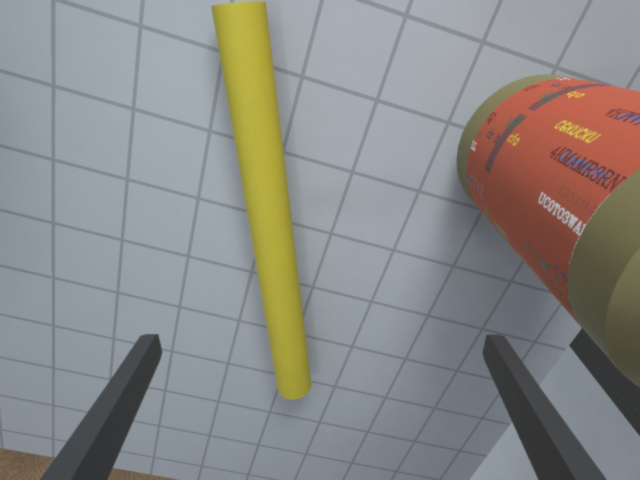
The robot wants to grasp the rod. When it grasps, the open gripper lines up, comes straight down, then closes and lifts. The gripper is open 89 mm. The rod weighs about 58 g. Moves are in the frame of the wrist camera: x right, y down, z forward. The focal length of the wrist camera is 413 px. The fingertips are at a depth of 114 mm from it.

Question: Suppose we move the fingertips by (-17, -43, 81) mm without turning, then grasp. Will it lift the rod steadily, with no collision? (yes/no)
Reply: yes

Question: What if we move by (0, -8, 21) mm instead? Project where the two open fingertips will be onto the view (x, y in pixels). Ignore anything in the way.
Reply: (185, 302) and (458, 302)

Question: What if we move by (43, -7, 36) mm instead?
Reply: (317, 298) and (563, 298)
